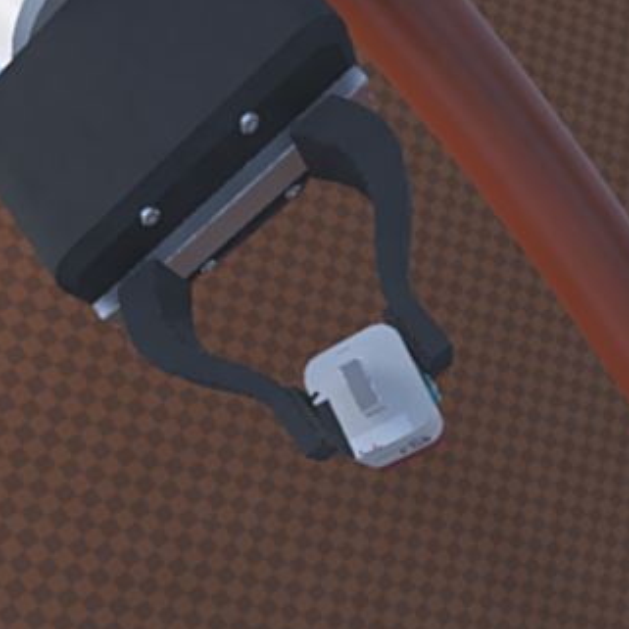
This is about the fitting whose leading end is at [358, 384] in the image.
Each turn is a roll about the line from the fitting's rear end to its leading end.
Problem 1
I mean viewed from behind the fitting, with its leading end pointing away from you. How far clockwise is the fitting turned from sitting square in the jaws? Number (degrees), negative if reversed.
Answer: -11

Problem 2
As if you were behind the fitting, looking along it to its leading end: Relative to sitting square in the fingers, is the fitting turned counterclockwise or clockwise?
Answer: Counterclockwise

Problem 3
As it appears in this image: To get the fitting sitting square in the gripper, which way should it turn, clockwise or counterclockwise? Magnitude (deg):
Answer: 11 deg counterclockwise
